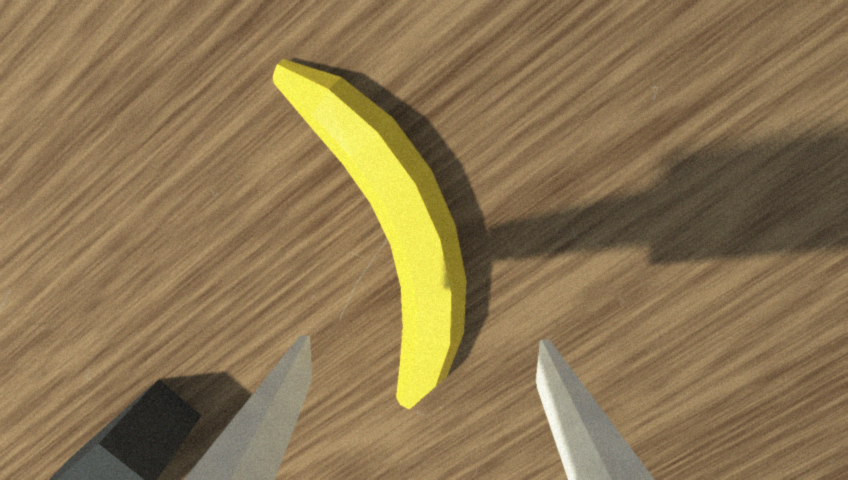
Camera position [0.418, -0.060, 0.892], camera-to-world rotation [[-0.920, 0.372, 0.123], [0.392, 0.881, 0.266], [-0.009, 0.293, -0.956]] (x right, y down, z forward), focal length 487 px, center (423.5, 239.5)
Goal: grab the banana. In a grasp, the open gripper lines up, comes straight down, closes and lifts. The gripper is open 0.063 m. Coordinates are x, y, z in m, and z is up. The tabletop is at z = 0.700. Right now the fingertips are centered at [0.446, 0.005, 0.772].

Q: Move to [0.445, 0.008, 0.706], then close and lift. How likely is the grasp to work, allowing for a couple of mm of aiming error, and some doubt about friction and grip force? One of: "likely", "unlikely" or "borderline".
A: likely
